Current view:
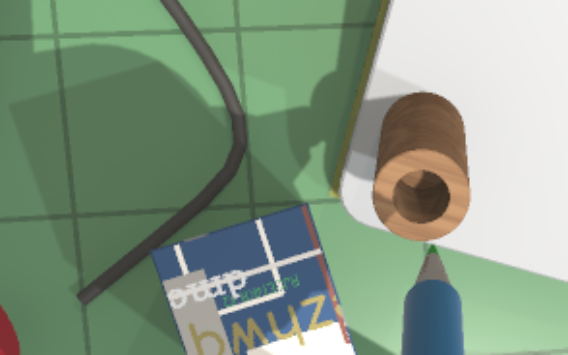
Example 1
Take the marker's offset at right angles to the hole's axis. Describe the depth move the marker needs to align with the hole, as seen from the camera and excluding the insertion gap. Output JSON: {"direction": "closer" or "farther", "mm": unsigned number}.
{"direction": "closer", "mm": 0.8}
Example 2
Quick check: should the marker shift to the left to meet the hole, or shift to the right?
It should shift to the left.
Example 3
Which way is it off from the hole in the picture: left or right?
Right
